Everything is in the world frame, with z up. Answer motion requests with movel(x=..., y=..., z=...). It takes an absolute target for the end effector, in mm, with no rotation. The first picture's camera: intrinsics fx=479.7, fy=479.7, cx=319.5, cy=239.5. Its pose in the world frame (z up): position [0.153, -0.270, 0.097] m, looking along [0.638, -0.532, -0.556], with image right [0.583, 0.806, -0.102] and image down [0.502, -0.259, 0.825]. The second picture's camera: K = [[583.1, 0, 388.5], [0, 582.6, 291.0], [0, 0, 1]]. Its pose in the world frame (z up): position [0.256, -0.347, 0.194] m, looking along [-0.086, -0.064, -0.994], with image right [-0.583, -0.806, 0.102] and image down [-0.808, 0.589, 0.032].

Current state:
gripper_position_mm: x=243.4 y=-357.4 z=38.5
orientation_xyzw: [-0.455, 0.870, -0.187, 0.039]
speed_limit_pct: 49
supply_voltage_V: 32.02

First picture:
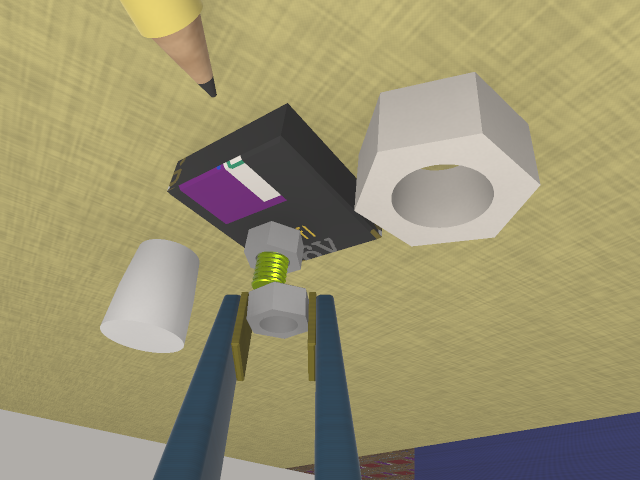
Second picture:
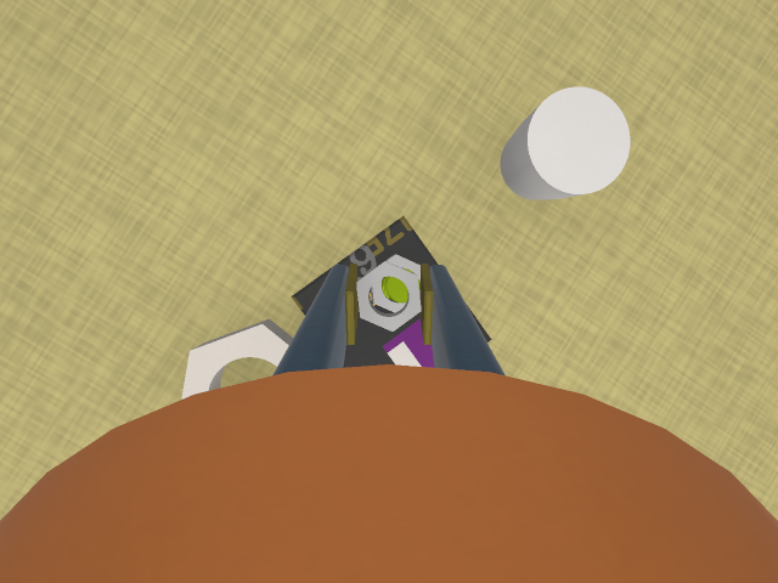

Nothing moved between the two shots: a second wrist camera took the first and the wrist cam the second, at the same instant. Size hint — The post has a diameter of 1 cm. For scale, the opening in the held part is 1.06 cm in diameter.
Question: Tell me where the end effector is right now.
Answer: x=243.4 y=-357.4 z=38.5
